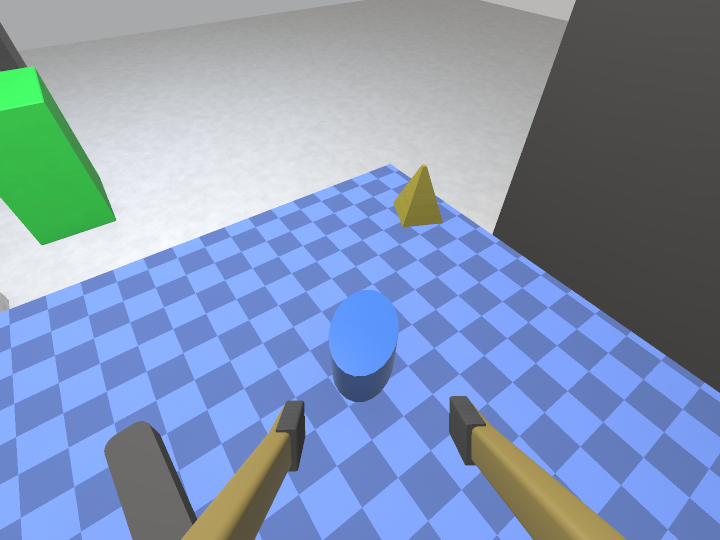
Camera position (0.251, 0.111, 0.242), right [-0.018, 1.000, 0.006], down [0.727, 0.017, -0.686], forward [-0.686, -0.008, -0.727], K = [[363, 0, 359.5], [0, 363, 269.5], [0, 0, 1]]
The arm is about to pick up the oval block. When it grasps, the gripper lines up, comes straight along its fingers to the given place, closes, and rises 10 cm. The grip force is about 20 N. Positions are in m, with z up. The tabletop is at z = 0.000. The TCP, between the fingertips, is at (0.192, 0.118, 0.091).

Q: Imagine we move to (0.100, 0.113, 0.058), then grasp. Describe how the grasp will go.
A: The fingers miss it, and close on air.
